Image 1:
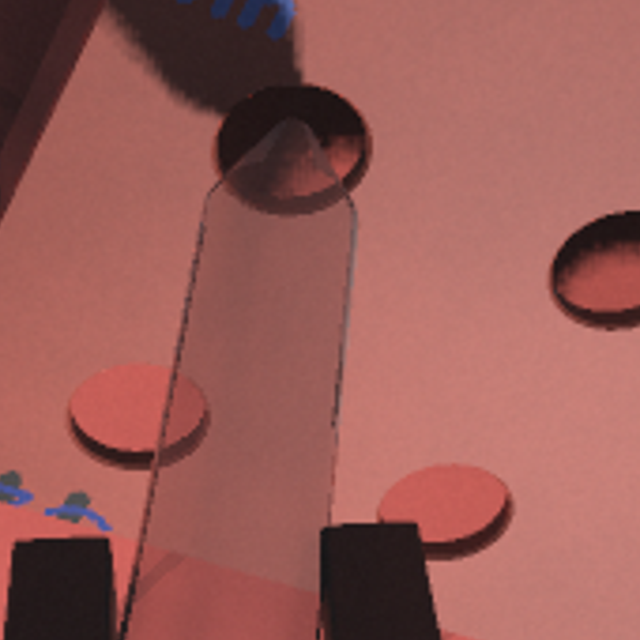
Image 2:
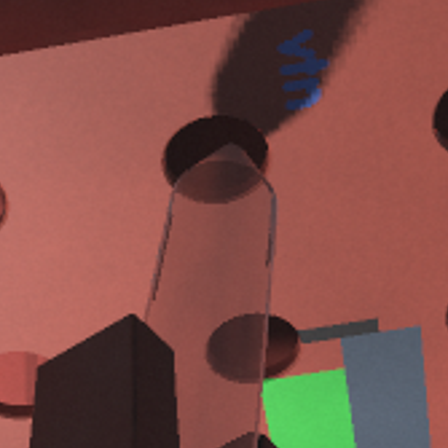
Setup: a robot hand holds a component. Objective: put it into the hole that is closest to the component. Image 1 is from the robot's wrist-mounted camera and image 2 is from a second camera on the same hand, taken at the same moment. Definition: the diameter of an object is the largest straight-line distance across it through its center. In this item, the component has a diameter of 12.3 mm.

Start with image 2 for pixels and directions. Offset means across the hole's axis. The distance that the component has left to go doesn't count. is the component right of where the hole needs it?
yes

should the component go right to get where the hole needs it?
no

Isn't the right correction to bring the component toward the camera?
No

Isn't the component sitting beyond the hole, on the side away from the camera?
No

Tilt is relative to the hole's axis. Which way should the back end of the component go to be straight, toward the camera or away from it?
Away from the camera, by 6°.

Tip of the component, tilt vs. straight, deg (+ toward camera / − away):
-6°

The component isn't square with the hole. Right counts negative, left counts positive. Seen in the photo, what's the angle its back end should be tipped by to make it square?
-9°

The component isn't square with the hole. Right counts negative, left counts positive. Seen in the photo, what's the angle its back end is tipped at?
9°
